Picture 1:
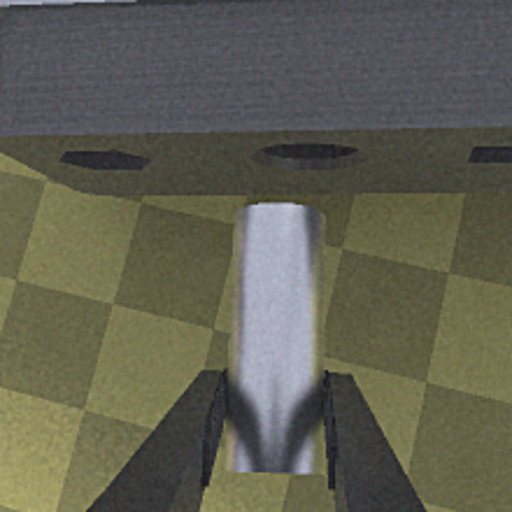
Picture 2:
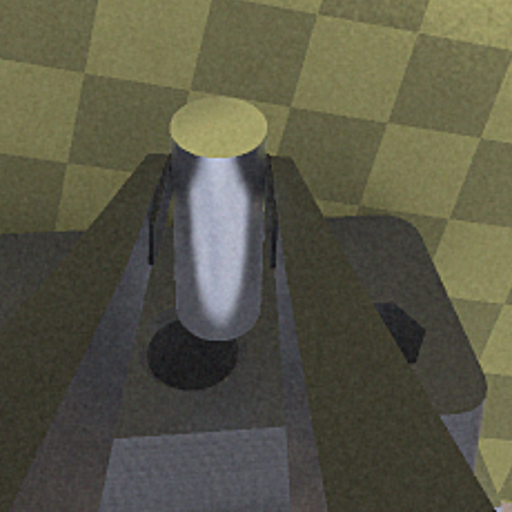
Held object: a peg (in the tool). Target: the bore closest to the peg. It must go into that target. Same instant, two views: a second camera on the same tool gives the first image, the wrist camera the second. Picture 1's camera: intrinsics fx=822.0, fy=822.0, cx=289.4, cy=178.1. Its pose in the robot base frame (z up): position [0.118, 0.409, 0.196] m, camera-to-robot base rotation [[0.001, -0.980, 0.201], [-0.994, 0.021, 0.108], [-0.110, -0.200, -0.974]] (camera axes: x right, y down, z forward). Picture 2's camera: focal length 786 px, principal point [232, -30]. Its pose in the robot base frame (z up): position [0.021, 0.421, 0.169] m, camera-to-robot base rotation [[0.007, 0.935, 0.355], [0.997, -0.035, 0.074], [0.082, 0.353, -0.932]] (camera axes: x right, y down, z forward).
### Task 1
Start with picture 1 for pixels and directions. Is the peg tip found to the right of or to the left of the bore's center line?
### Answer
left
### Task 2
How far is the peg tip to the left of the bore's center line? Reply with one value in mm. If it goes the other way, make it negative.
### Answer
5.5
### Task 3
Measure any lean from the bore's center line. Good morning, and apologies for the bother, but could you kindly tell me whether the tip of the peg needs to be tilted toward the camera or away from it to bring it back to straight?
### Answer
Toward
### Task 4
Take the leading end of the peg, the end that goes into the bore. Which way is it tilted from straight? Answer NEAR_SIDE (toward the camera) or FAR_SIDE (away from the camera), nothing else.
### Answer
FAR_SIDE
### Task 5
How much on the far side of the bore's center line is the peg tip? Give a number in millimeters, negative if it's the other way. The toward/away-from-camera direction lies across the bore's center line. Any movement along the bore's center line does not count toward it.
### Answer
-0.4
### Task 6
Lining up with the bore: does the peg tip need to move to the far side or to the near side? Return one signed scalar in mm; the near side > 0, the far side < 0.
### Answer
-0.4
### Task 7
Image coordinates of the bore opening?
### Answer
[308, 157]
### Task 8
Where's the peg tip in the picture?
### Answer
[279, 216]
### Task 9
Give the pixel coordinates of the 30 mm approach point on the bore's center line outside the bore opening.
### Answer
[308, 314]
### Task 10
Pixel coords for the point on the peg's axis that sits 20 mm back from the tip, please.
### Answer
[276, 321]
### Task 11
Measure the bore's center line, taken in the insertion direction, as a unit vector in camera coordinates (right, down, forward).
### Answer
[0.01, -0.98, 0.20]
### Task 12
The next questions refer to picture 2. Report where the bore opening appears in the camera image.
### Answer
[192, 344]
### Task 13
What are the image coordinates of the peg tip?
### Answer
[218, 303]
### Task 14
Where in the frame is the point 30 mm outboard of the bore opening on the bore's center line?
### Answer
[190, 228]
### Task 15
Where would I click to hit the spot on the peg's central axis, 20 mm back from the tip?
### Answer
[218, 232]
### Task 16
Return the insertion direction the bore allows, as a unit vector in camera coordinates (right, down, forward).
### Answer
[0.00, 0.94, 0.35]
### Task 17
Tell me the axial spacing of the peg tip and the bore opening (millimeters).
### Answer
11.5 mm
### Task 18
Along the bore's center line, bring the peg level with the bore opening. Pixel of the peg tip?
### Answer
[218, 346]
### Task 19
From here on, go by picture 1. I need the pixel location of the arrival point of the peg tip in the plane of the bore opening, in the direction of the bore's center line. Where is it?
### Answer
[280, 157]
